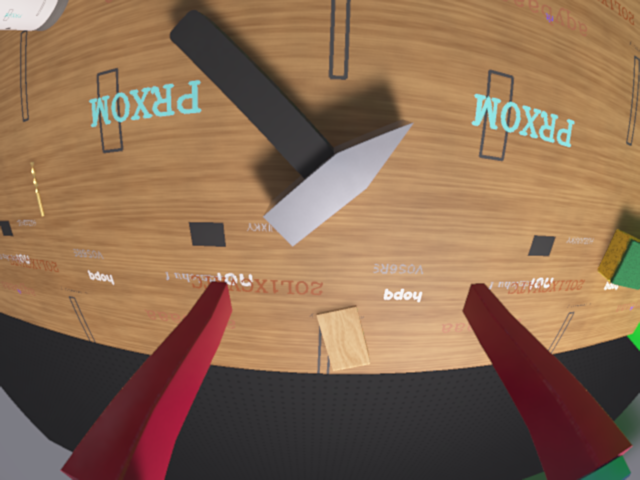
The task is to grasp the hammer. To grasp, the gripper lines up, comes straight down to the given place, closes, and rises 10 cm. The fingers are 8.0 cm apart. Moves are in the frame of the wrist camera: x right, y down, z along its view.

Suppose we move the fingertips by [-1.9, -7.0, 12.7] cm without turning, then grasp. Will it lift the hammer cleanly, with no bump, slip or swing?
No.

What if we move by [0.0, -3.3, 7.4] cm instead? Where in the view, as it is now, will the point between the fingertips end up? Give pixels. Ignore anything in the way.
[338, 216]

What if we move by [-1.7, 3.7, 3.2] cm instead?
[305, 365]

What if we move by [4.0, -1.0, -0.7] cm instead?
[478, 268]

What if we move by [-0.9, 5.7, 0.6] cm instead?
[322, 434]

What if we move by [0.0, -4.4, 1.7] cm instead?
[347, 175]

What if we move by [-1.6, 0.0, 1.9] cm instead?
[306, 291]

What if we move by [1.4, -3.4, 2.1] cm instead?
[383, 203]

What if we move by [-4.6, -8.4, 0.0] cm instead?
[224, 64]
